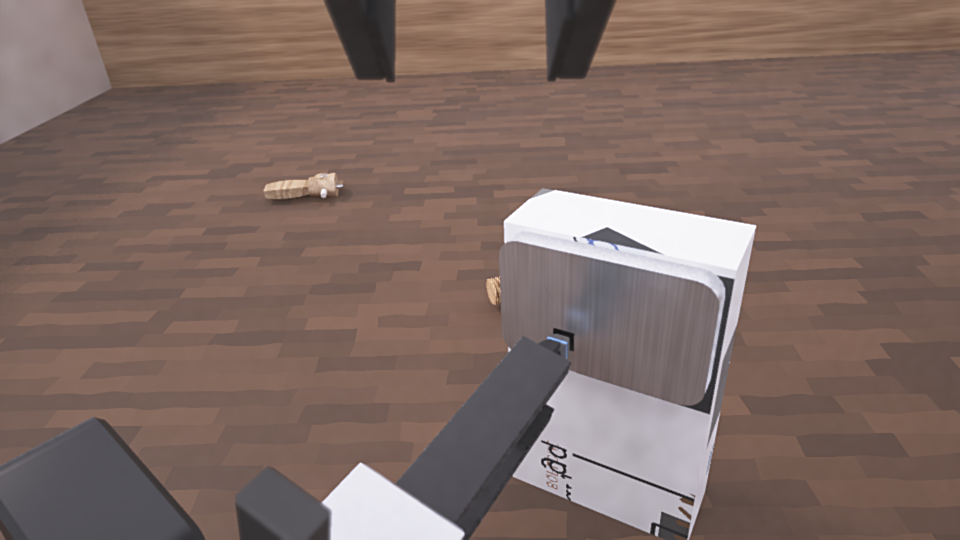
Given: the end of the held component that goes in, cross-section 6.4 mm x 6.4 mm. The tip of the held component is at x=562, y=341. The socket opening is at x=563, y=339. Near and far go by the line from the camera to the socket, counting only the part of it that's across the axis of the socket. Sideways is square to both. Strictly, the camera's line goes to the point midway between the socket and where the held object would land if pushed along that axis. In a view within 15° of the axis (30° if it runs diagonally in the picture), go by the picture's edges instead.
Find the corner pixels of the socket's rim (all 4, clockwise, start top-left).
x=553, y=327, x=574, y=333, x=573, y=351, x=553, y=345

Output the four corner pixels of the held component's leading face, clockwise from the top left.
x=556, y=333, x=568, y=337, x=568, y=348, x=556, y=344

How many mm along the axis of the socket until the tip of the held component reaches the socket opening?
3.6 mm

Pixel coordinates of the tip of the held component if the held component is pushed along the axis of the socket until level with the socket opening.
x=567, y=335

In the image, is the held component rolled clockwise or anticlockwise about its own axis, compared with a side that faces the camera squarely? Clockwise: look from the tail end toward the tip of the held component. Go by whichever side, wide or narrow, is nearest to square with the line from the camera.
Anticlockwise

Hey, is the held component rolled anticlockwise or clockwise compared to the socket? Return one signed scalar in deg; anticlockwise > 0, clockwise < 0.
0

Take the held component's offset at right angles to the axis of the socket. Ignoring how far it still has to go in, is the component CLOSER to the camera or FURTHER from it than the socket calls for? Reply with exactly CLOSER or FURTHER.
CLOSER

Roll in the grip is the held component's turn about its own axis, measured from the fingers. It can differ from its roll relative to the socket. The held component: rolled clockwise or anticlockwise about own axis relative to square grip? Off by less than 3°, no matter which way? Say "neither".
Anticlockwise

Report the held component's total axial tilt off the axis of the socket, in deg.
1°
